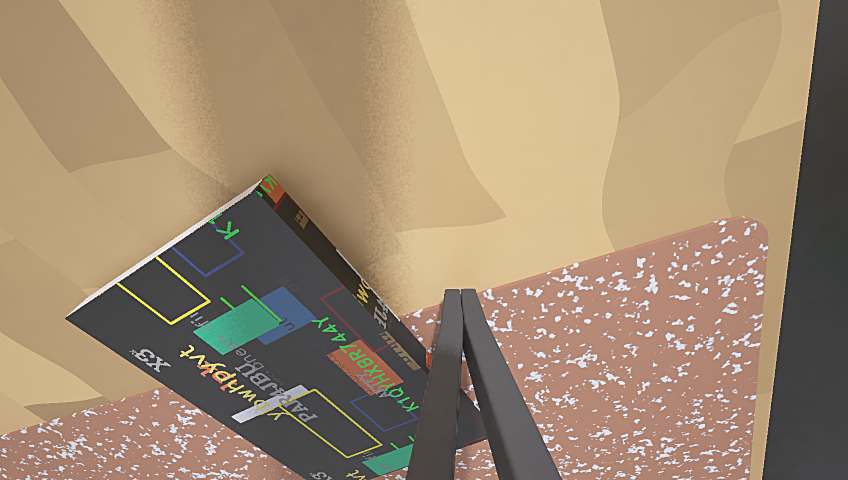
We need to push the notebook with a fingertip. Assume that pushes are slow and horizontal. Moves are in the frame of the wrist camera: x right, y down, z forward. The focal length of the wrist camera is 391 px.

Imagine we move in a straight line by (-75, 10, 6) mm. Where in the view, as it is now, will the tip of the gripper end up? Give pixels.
(259, 327)

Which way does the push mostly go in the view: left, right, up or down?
left

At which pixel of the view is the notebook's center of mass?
(305, 373)

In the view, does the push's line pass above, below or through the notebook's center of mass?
Above it

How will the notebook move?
It slides, and turns counterclockwise by about 30° (seen from above).
